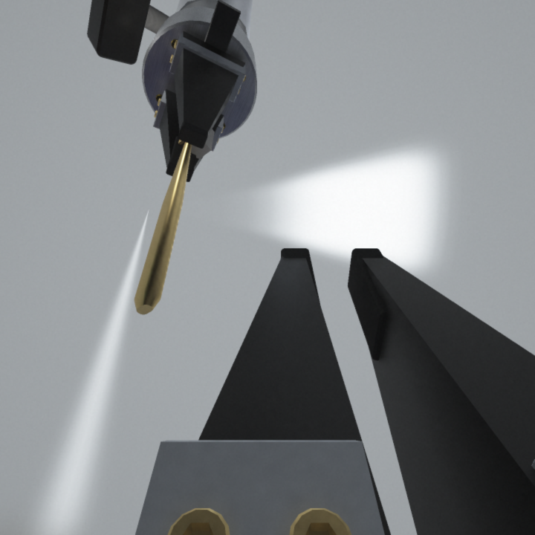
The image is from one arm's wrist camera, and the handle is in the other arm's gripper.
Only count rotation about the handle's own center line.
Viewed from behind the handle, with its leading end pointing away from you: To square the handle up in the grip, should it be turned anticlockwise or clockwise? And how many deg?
28° clockwise

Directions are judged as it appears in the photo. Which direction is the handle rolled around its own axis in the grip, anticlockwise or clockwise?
clockwise

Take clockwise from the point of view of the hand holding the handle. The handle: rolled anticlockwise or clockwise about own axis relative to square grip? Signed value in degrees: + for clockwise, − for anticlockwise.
-28

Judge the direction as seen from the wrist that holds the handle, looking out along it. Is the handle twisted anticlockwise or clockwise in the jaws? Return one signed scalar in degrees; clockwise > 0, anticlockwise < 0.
-28
